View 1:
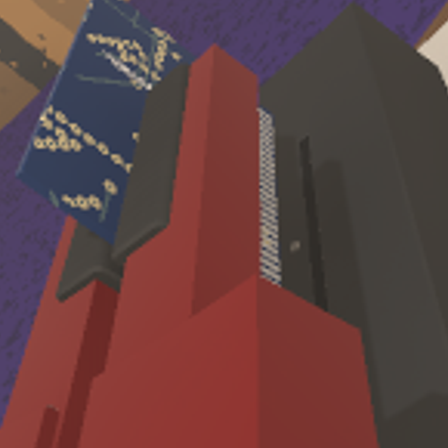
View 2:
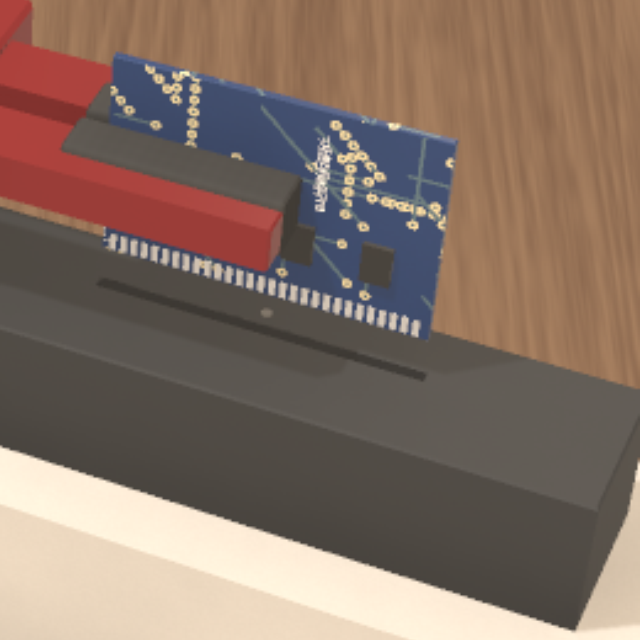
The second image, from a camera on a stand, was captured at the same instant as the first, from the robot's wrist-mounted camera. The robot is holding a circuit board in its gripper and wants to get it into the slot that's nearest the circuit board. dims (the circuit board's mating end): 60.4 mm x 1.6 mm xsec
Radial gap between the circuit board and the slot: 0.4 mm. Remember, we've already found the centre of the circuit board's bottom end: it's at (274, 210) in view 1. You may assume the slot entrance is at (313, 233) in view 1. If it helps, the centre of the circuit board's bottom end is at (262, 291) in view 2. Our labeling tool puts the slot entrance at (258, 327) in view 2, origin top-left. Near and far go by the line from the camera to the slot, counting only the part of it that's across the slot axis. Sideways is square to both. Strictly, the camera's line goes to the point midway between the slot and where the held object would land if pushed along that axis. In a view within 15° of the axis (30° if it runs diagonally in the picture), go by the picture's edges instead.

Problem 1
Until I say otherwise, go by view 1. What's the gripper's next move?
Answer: It's lined up and straight, so guide it straight in.
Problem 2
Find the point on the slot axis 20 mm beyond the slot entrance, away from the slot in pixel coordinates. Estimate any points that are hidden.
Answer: (223, 175)
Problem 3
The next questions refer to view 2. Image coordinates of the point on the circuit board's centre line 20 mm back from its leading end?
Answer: (271, 204)
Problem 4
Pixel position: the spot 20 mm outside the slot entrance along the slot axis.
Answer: (266, 242)
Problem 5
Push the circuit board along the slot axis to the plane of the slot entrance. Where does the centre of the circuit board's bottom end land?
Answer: (259, 327)
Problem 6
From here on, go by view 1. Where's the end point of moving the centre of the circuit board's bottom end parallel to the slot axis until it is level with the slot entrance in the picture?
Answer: (312, 233)
